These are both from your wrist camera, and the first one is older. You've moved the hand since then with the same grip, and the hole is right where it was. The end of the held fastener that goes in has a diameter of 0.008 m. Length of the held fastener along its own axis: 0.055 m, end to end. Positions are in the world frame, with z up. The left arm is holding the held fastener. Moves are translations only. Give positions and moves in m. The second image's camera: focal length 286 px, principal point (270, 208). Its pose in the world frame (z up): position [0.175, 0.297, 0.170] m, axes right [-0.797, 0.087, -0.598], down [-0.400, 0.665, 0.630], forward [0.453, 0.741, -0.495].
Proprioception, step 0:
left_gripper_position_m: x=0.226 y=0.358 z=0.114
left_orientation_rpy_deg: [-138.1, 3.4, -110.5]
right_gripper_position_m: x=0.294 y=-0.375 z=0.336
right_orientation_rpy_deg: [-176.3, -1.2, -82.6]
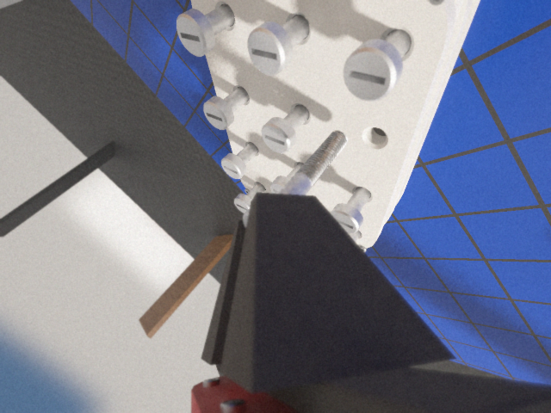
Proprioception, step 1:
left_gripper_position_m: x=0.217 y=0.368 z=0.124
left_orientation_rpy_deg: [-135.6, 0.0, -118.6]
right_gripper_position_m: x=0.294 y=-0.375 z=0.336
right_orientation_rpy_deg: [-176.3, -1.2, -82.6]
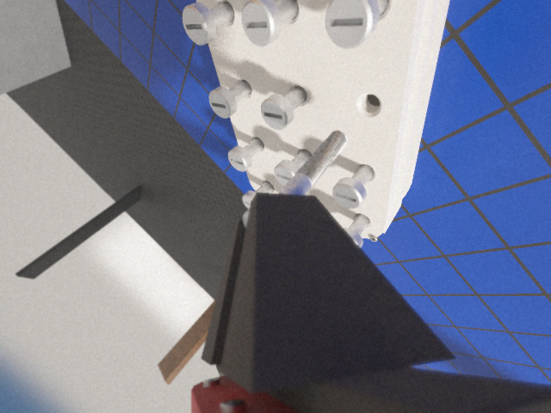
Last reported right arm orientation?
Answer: [-176.3, -1.2, -82.6]
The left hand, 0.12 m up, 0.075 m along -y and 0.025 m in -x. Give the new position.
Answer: x=0.192 y=0.293 z=0.244
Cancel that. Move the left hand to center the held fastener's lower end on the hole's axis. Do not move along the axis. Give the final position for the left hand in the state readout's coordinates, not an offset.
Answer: x=0.213 y=0.361 z=0.124
